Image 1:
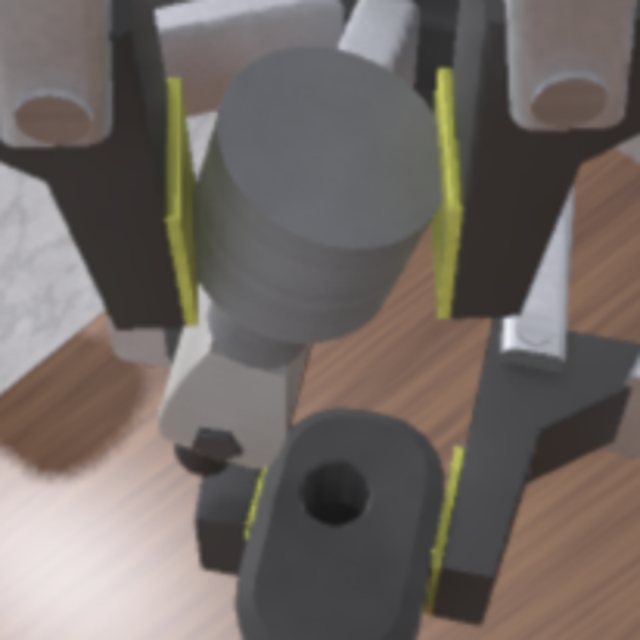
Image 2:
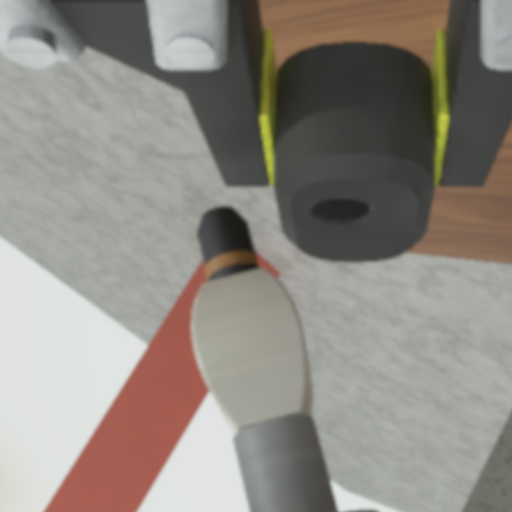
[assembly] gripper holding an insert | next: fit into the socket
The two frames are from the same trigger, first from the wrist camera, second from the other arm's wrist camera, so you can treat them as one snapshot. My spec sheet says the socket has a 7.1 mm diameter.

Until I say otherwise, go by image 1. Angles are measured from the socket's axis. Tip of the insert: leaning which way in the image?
Left
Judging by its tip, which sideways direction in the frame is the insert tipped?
Left
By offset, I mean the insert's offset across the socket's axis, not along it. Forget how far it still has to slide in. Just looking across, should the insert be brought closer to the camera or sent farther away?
closer
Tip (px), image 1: x=200, y=457
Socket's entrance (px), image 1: x=335, y=493
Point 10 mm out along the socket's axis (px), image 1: x=334, y=450
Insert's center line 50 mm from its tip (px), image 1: x=327, y=165
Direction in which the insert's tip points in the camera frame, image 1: [-0.26, 0.36, 0.89]
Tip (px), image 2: x=219, y=215
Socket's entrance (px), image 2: x=341, y=212
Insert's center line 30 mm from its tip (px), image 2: x=279, y=454
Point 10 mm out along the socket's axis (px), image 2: x=341, y=291
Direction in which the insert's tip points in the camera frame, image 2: [-0.27, -0.90, 0.34]
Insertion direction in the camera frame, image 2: [0.00, -0.96, 0.28]
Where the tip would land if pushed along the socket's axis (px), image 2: x=219, y=209
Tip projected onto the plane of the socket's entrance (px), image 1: x=200, y=460
